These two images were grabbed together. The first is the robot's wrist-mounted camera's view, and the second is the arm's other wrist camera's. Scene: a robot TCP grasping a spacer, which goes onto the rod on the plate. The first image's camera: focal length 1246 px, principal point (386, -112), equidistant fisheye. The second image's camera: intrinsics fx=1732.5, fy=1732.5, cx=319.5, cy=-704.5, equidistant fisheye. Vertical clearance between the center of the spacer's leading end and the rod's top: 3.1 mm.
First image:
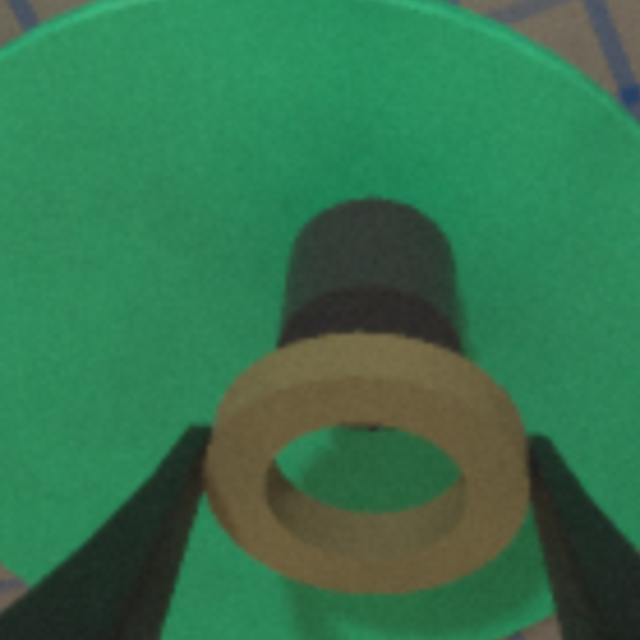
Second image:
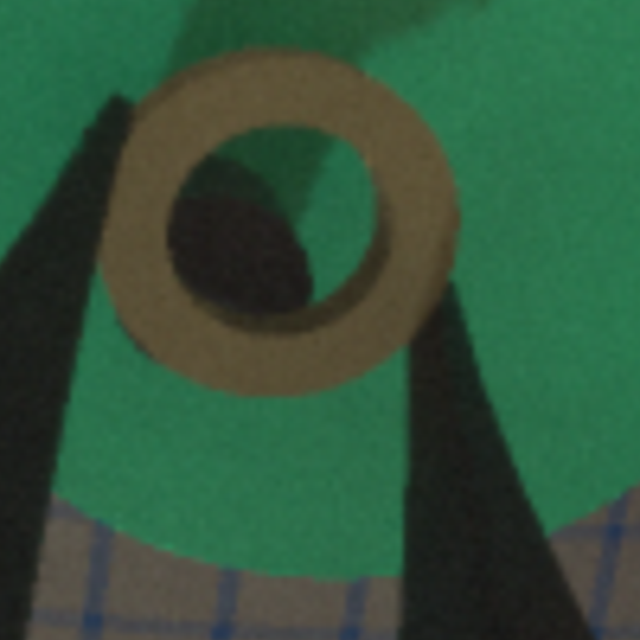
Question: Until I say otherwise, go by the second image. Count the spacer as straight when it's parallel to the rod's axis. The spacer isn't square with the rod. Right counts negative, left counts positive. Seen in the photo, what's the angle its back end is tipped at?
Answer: -3.7°
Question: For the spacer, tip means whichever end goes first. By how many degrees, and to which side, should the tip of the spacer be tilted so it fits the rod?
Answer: 3.7° to the right
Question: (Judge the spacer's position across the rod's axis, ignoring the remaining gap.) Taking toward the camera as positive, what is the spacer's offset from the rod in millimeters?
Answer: 7 mm
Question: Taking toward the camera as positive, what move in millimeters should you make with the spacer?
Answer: -7 mm
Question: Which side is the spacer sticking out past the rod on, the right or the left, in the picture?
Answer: right
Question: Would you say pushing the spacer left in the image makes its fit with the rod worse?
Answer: No
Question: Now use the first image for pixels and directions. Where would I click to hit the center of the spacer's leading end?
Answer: (369, 449)
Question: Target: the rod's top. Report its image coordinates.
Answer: (368, 361)
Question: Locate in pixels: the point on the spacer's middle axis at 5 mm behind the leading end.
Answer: (366, 481)
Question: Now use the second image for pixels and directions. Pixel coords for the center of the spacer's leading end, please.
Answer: (268, 214)
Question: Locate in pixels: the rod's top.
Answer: (212, 288)
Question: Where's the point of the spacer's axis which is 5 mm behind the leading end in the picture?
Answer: (277, 226)
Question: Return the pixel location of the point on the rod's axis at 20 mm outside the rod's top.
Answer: (233, 354)
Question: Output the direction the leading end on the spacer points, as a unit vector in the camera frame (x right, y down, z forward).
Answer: [-0.21, 0.27, 0.94]
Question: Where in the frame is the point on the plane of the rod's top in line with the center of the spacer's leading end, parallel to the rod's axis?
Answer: (264, 206)
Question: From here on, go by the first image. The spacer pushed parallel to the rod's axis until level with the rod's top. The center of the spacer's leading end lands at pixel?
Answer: (369, 431)
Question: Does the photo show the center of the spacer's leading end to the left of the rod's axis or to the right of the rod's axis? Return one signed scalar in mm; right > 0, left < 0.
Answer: 0
